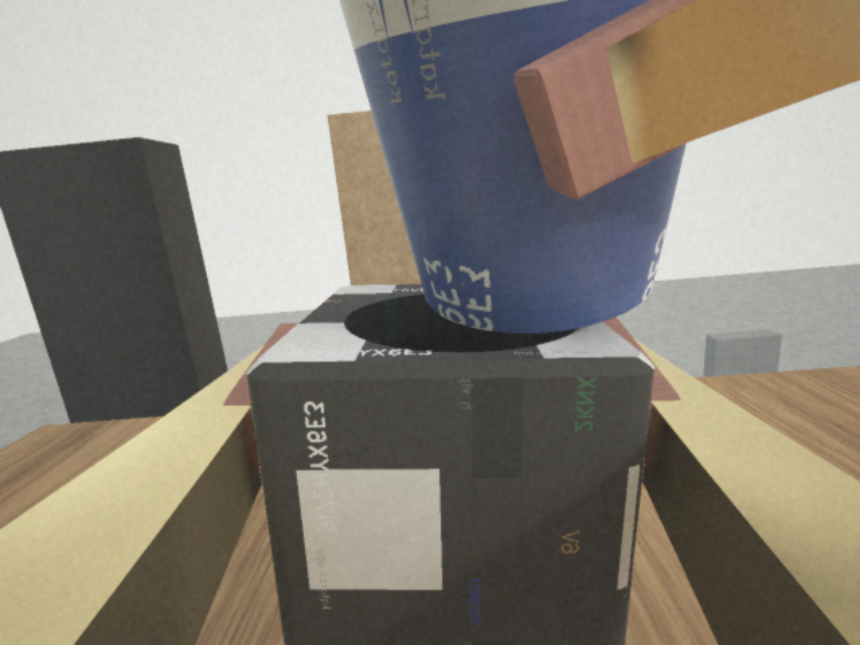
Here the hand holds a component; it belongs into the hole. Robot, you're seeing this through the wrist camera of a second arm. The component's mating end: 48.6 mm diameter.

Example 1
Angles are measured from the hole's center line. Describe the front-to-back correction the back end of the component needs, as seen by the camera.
Leaning away from the camera

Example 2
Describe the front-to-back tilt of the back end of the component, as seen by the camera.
Leaning toward the camera

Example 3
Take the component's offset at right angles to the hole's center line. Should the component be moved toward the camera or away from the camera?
toward the camera

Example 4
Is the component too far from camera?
Yes

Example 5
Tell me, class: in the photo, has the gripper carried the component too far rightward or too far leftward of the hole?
It has carried it too far rightward.

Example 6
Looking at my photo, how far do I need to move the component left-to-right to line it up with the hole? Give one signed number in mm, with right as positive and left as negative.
-15.6 mm

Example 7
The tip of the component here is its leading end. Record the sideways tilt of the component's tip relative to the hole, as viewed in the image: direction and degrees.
Right, 4.6°

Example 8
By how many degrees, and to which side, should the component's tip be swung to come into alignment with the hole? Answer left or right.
4.6 degrees, left

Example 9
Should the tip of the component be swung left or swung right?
It should be swung left.
